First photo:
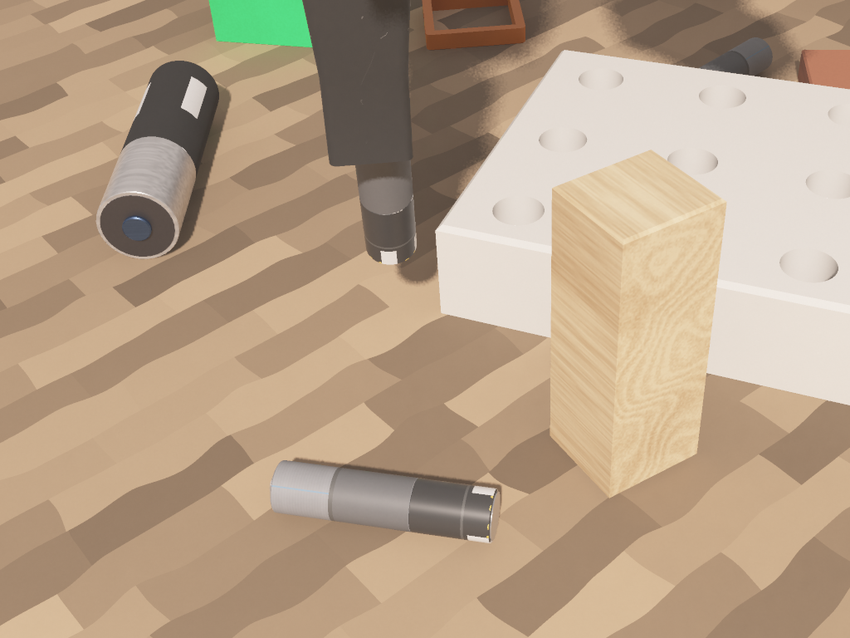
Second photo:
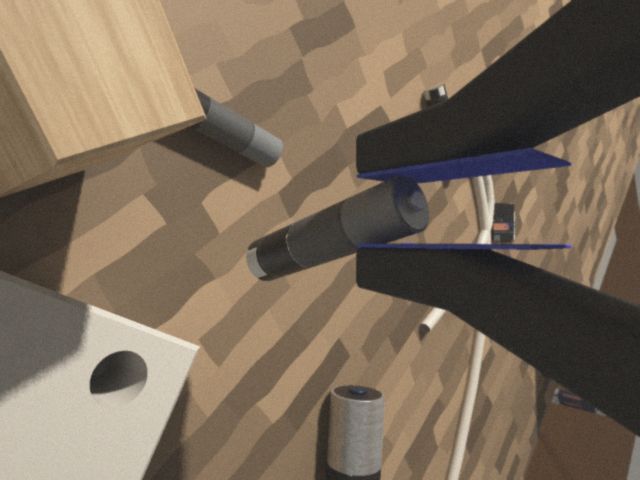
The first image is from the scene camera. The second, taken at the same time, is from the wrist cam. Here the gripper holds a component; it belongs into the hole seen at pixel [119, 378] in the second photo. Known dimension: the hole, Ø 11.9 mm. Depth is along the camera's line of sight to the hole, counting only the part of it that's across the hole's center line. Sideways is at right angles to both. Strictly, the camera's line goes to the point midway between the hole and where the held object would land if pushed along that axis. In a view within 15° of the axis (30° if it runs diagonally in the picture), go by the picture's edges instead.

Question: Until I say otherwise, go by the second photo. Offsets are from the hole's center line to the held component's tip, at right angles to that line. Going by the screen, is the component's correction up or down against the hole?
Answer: The correction is down on the screen.
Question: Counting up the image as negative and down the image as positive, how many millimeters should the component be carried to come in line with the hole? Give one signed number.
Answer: +33 mm
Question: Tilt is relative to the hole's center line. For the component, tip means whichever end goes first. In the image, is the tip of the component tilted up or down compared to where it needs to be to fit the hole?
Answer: down
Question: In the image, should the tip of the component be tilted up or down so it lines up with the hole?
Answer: up
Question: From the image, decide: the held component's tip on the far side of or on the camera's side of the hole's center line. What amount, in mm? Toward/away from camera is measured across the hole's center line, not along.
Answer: Far side, 19 mm
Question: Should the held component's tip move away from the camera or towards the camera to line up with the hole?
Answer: Towards
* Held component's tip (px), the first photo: (391, 245)
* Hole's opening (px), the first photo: (518, 210)
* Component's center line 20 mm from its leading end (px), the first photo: (384, 179)
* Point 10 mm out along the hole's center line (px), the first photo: (517, 173)
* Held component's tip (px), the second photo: (263, 260)
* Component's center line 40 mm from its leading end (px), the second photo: (393, 209)
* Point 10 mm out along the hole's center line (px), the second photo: (137, 390)
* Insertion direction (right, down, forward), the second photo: [-0.69, 0.00, 0.72]
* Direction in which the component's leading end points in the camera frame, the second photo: [-0.67, 0.26, 0.70]
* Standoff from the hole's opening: 11 mm
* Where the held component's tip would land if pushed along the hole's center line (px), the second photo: (238, 258)
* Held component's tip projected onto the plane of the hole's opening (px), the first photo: (395, 288)
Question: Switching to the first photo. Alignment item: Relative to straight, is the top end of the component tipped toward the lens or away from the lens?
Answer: The top end is tipped 15° toward the lens.
